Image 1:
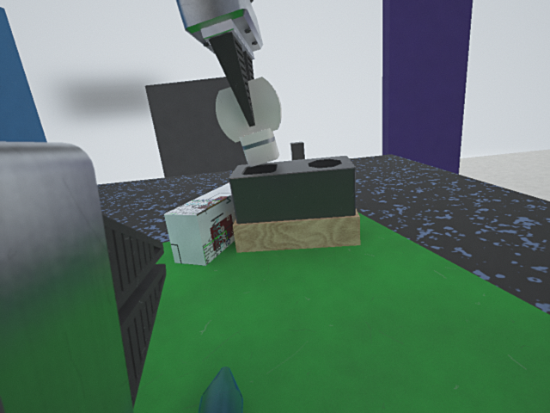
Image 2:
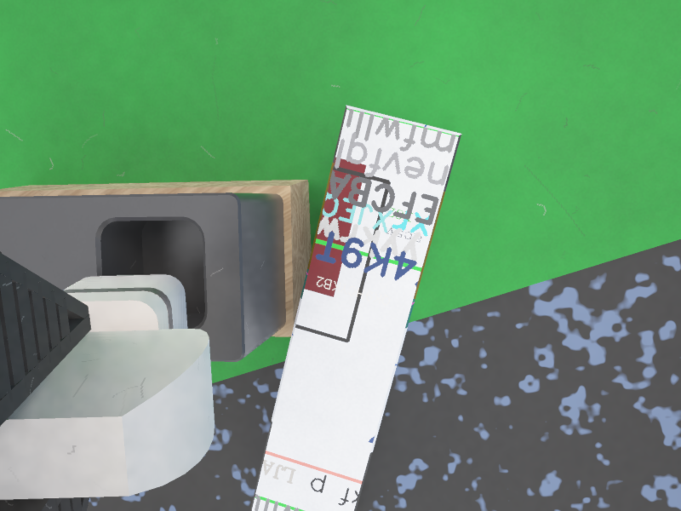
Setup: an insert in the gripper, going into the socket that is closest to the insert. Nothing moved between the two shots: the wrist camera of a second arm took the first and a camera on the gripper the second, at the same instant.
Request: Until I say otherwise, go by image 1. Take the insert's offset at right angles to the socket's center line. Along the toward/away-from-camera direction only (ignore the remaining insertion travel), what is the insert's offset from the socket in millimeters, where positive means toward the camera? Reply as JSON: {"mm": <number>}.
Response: {"mm": -12}
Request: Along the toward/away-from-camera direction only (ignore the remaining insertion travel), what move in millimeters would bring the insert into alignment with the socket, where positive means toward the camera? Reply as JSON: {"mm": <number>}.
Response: {"mm": 12}
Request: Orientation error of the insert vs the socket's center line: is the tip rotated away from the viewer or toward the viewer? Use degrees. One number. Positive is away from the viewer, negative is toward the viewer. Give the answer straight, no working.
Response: -7
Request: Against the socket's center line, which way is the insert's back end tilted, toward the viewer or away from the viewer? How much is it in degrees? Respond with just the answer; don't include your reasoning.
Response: Away, 7°
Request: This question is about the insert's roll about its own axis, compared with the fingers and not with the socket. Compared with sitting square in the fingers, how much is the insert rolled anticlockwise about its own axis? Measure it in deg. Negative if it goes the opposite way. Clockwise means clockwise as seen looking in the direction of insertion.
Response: -1
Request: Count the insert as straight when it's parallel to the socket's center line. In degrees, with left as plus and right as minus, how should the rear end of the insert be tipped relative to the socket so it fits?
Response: -10°
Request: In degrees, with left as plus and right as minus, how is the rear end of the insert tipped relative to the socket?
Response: +10°
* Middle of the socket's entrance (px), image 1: [260, 169]
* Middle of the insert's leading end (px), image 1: [264, 161]
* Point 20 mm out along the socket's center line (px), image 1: [256, 144]
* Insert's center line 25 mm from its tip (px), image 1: [256, 132]
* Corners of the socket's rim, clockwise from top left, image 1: [246, 166], [276, 163], [274, 172], [241, 175]
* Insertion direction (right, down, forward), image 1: [0.11, 0.92, 0.38]
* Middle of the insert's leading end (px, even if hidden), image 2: [134, 327]
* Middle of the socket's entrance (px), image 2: [150, 275]
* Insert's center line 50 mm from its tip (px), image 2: [41, 418]
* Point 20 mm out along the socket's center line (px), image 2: [107, 286]
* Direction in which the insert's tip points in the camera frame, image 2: [-0.01, -0.19, 0.98]
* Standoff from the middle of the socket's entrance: 3 mm
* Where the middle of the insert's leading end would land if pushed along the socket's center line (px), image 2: [140, 325]
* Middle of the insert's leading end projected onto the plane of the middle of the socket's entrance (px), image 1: [265, 165]
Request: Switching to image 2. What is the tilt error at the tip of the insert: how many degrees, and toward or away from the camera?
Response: 8° away from the camera
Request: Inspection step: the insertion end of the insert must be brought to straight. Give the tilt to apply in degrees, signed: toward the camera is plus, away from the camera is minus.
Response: 8°
